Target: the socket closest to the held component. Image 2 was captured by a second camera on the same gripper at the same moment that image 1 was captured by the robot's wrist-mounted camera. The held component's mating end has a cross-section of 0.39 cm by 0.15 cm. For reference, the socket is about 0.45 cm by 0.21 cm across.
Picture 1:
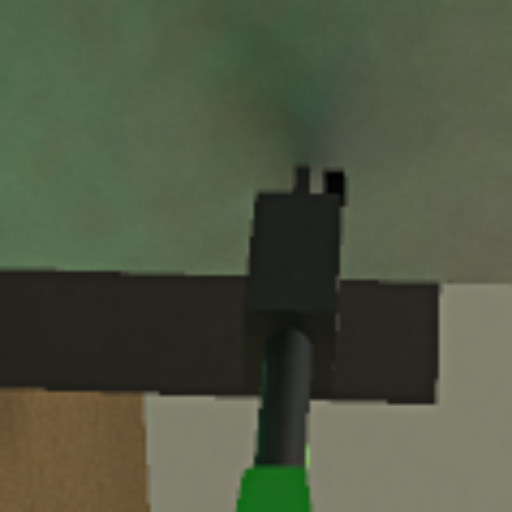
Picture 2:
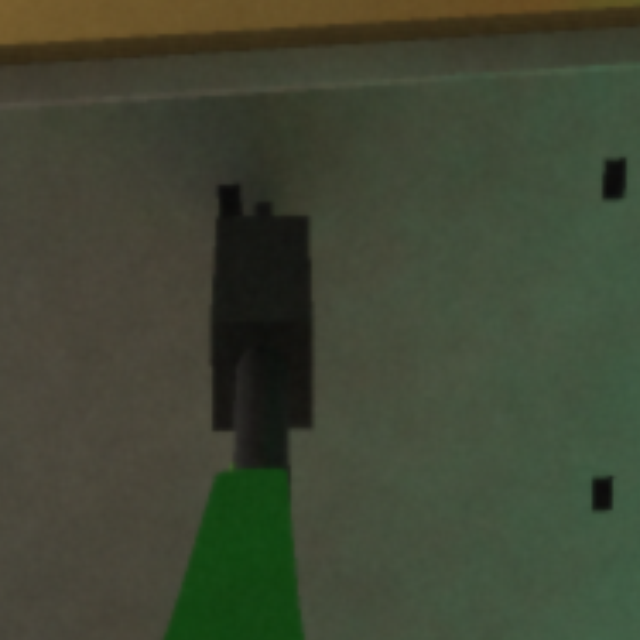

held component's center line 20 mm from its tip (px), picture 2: (262, 351)
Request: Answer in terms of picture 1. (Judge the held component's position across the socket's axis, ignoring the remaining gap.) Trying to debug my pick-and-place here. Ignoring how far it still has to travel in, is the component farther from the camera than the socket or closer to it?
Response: Closer
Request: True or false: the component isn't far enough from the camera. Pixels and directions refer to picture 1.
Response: True
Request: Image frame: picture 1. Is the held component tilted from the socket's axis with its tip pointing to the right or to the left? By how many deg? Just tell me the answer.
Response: 1.4 degrees left
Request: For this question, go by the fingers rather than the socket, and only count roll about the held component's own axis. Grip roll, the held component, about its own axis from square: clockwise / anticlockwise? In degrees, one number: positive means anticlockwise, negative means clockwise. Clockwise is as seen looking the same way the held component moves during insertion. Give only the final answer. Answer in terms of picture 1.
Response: -2.6
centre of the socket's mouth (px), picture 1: (334, 188)
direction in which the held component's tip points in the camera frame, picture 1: [0.05, -0.59, 0.81]
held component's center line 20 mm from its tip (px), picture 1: (290, 326)
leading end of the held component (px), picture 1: (303, 177)
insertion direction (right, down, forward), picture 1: [0.07, -0.55, 0.83]
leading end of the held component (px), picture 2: (263, 217)
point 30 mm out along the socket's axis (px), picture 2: (229, 433)
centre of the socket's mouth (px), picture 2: (230, 205)
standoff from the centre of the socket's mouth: 0 mm
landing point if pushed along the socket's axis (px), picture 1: (303, 176)
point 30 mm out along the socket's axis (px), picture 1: (312, 413)
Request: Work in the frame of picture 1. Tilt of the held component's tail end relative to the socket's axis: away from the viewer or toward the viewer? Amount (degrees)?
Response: 2.4 degrees away
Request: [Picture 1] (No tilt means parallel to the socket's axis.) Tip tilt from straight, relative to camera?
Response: 2.4° toward the camera.
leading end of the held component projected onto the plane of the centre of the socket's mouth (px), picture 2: (263, 215)
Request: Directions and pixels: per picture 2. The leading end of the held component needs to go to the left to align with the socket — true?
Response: yes
